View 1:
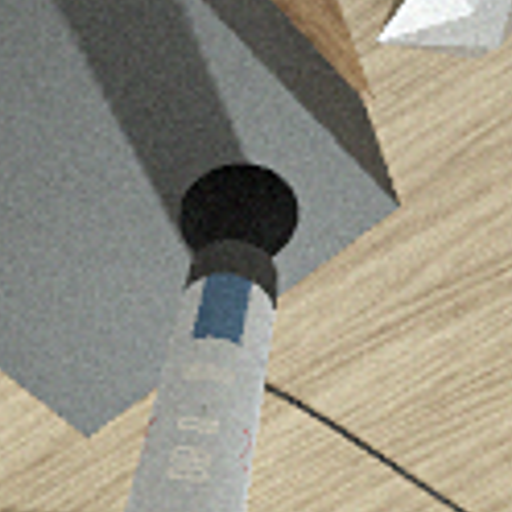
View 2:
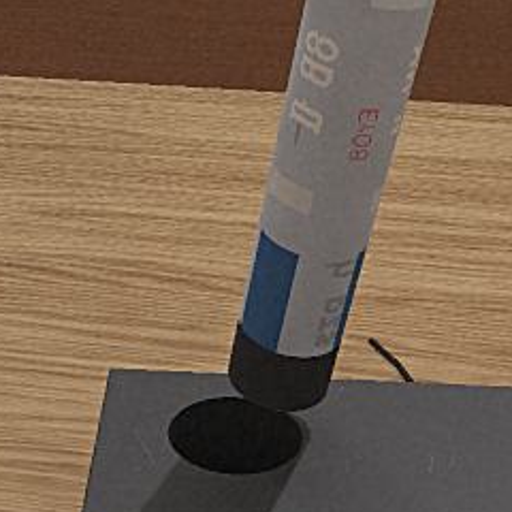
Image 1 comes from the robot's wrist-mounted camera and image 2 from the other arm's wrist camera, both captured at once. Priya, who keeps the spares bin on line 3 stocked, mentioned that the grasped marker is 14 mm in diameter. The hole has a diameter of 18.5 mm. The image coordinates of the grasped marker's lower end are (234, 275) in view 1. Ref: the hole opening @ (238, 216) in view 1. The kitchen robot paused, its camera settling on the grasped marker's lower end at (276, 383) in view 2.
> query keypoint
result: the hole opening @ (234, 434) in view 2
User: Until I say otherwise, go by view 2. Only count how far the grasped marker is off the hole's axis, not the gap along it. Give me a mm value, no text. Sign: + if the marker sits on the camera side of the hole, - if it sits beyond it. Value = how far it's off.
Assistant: -4.8
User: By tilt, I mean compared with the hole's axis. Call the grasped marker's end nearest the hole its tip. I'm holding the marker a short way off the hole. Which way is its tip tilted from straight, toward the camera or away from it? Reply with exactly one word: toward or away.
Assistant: away
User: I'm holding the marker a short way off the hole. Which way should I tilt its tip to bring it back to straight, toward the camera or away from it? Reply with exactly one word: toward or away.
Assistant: toward
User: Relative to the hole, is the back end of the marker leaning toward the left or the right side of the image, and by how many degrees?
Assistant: Toward the right side, 8 degrees
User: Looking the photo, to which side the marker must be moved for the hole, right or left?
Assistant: Left
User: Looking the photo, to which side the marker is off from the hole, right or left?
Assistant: Right
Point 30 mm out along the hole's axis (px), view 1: (253, 330)
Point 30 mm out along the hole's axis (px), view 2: (243, 238)
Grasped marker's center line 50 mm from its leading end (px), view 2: (356, 52)
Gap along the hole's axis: 0.0056 m
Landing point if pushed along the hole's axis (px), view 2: (274, 417)
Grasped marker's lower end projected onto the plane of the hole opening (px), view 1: (232, 256)
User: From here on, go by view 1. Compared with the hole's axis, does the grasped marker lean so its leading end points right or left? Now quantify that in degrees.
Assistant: Right, 10°
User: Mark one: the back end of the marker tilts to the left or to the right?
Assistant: left
